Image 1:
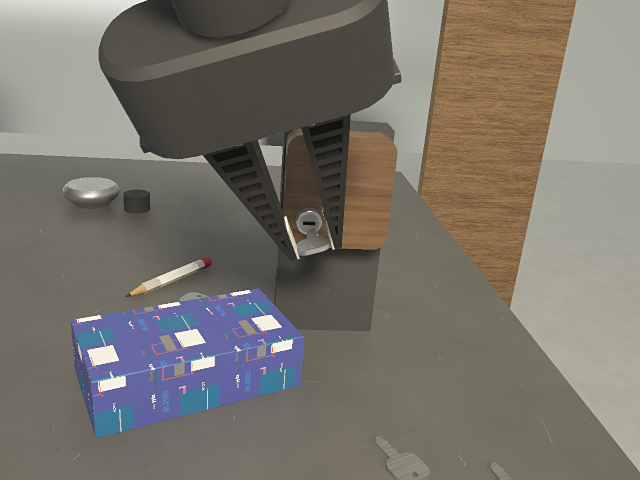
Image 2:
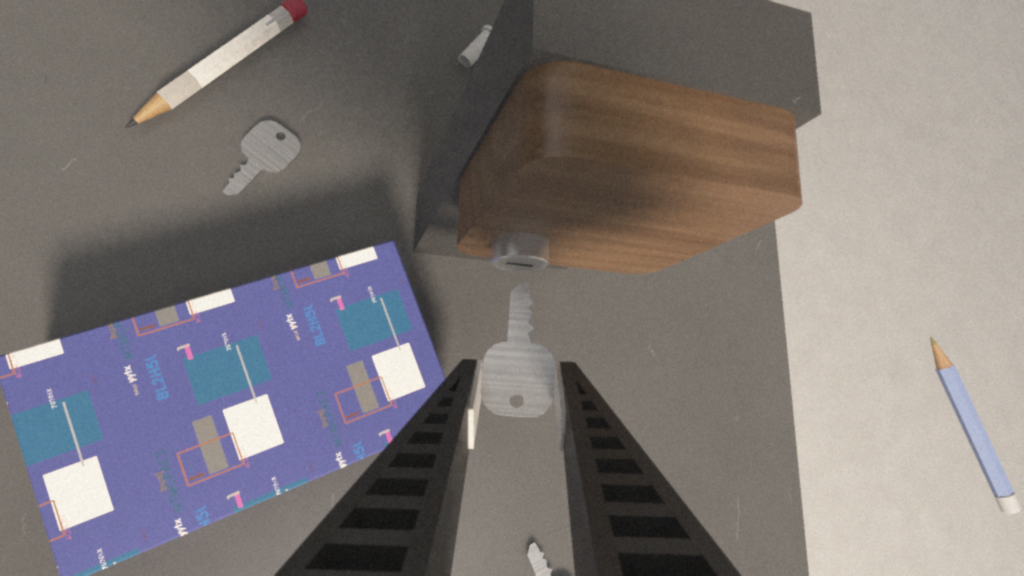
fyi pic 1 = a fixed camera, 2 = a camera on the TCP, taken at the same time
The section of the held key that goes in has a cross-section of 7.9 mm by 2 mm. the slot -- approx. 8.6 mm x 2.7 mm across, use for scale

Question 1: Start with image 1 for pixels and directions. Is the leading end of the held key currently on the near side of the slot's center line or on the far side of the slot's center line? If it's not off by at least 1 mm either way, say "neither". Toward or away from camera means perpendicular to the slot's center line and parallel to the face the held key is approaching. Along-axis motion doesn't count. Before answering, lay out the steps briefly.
Image 1: tip at (312, 229), slot at (309, 223)
Image 2: tip at (524, 283), slot at (519, 264)
Let g be the gap along the axis, d the offset away from image 1's camera, and s the offset to the right in image 1
s ≈ 1.7 mm
In image 1 it looks 4.5 mm out along the axis: 0.36 g + 0.93 d - 0.01 s = 4.5
In image 2 it looks 5.9 mm out along the axis: 0.96 g + 0.27 d + 0.02 s = 5.9
Solving: g = 5.3 mm, d = 2.8 mm
Answer: Far side

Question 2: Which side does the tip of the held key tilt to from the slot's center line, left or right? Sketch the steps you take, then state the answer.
Tip at (312, 229)
30 mm back along its center line: (313, 245)
If it were straight, that would be at (316, 246)
The difference has a component of 2.3 px left
At about 1.59 px/mm, that's 2.3 / 1.59 = 1.4 mm
Its back end leans asin(1.4 / 30) = 3° that way, so its tip points right
Answer: Right

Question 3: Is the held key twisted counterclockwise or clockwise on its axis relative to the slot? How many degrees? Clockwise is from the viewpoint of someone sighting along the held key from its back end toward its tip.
19 degrees counterclockwise
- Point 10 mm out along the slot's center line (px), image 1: (310, 228)
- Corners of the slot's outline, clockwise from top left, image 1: (302, 221), (315, 221), (315, 225), (302, 224)
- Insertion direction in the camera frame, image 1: [-0.08, -0.38, 0.92]
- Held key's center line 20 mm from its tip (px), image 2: (520, 348)
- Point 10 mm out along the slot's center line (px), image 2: (519, 296)
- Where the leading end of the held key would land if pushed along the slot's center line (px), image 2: (524, 267)
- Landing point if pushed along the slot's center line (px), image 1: (312, 226)

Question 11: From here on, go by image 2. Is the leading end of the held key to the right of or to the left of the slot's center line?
Right

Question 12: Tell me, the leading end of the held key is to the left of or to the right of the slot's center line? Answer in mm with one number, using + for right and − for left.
1.5

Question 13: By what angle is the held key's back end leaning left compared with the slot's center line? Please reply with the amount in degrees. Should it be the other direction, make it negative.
3
